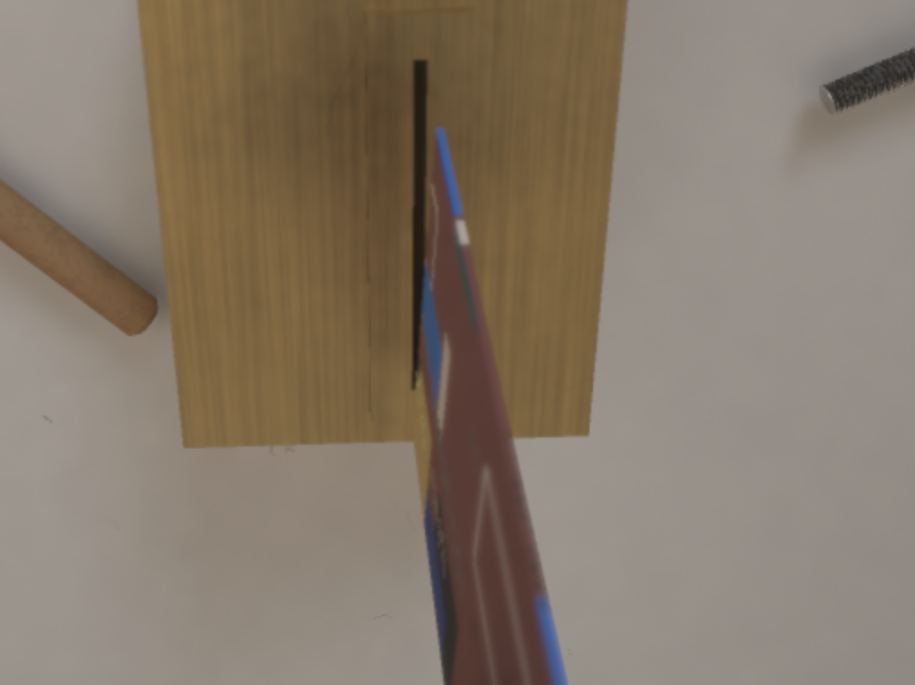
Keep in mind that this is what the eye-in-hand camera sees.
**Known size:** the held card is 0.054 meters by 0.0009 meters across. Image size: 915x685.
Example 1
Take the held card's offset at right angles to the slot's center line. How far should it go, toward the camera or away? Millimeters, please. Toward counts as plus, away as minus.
+3 mm
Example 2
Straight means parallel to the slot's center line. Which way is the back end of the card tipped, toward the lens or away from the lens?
Away from the lens
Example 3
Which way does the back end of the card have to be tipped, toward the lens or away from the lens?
Toward the lens
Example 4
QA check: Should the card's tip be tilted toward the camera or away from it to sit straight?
The tip should be tilted 8° away from the camera.
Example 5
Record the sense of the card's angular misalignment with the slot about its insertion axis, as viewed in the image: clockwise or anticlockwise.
clockwise
